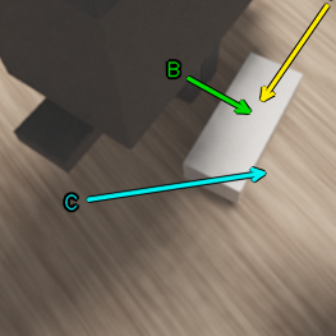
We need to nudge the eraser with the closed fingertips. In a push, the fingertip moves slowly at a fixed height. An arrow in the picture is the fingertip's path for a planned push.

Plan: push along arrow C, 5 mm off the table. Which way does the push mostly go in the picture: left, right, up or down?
right

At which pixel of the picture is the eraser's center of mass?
(244, 124)

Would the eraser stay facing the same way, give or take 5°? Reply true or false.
false
